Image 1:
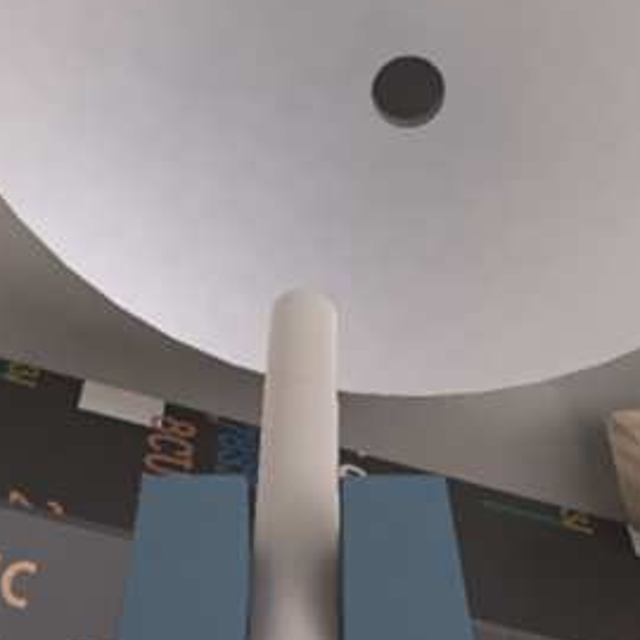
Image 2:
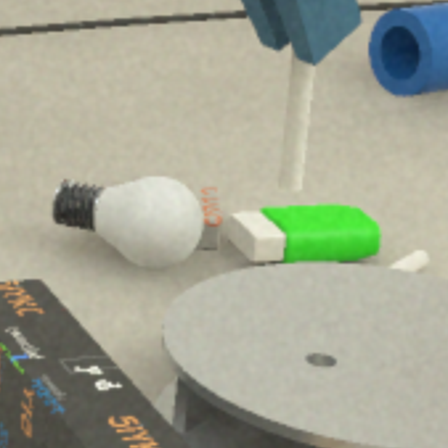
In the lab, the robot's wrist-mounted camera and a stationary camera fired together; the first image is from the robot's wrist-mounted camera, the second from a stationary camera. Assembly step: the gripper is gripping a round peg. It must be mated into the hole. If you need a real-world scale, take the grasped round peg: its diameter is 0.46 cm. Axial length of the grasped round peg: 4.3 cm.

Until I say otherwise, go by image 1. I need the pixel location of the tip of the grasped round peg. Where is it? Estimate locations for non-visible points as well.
(302, 318)
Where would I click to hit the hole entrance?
(408, 92)
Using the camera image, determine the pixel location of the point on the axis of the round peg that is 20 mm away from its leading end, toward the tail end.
(298, 462)
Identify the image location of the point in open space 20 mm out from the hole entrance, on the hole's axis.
(424, 168)
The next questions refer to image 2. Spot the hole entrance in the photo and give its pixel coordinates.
(321, 360)
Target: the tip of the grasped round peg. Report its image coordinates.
(289, 187)
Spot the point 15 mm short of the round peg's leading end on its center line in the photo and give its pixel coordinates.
(297, 114)
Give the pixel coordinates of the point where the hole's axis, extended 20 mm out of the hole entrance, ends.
(333, 268)
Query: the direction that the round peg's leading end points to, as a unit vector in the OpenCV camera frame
[-0.08, 0.93, 0.35]
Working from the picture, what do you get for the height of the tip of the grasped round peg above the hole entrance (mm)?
35.0
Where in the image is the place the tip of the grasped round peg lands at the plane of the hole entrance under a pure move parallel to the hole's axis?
(269, 348)
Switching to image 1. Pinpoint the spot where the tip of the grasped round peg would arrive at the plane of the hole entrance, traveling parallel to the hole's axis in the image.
(300, 155)
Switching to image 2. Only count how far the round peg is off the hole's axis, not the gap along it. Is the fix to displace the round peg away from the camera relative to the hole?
No
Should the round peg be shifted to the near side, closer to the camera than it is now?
Yes
